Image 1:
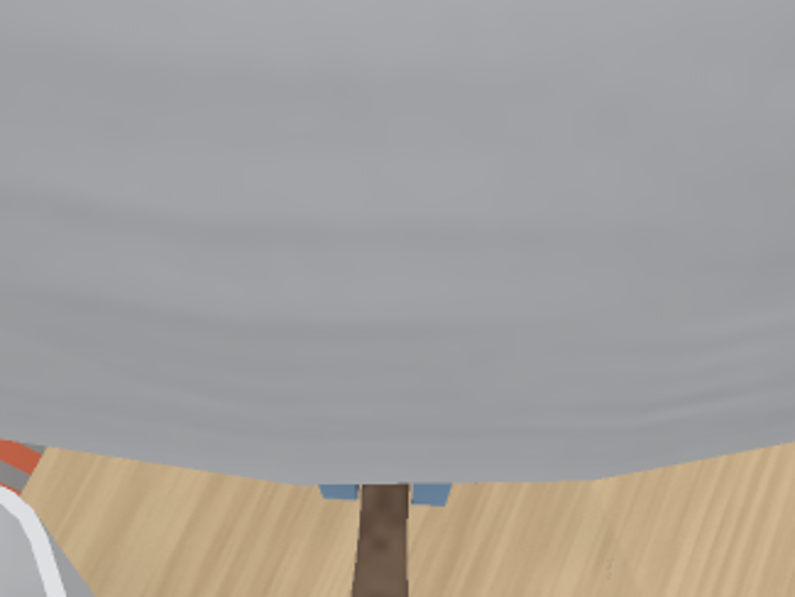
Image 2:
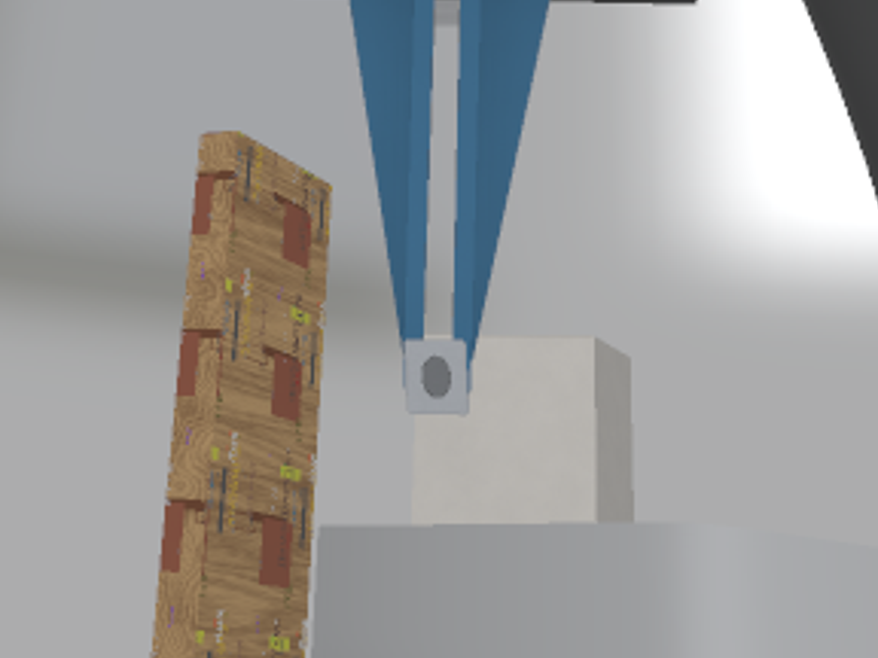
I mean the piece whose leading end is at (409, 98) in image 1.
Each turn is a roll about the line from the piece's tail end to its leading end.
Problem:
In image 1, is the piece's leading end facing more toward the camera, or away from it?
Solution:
Away
